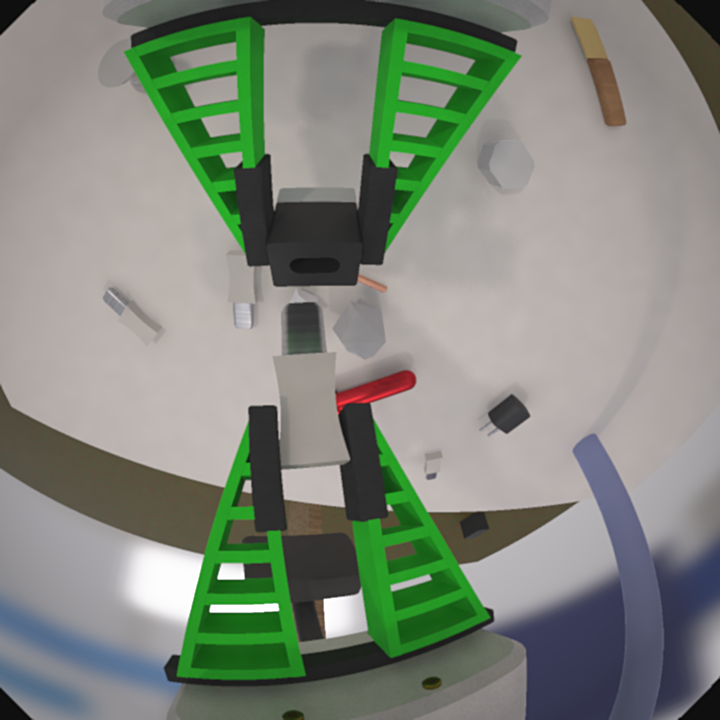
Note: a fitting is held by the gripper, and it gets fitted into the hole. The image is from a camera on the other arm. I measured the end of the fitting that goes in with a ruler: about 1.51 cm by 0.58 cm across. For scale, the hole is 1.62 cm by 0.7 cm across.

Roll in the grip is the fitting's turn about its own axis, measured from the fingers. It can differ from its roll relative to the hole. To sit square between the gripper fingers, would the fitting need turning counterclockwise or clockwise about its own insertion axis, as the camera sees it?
Clockwise
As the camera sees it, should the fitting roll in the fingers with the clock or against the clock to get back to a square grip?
with the clock
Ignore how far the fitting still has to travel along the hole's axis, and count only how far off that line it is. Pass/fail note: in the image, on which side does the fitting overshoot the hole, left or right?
Left
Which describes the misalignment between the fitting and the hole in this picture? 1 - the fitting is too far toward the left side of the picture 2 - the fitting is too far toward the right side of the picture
1
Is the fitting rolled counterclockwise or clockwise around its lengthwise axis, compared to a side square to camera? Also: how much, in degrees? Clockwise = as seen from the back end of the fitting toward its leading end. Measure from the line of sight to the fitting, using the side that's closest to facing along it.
0.2 deg clockwise
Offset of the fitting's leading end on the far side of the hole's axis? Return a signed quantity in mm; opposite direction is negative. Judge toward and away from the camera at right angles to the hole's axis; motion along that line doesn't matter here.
+19
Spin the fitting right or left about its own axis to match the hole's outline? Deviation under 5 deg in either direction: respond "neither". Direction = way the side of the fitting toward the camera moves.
neither
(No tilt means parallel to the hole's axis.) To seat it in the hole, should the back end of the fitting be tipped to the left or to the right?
left
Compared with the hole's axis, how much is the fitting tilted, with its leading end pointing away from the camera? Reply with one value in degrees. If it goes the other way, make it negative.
-0.7
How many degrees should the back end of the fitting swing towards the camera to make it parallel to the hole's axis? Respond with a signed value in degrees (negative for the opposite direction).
+0.7
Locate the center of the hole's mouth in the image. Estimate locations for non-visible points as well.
[314, 265]
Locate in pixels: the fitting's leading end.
[301, 306]
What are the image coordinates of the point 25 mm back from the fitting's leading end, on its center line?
[305, 368]
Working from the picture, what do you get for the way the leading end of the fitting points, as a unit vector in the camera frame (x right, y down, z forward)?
[-0.14, -0.89, 0.44]
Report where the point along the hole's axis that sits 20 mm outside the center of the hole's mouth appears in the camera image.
[313, 315]
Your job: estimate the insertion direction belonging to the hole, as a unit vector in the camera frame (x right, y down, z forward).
[-0.07, -0.88, 0.46]
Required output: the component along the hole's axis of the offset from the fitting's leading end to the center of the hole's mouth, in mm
2
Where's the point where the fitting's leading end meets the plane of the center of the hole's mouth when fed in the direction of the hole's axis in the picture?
[301, 301]
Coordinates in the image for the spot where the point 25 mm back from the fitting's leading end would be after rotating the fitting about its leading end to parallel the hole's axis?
[299, 367]
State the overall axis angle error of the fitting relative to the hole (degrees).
4.0
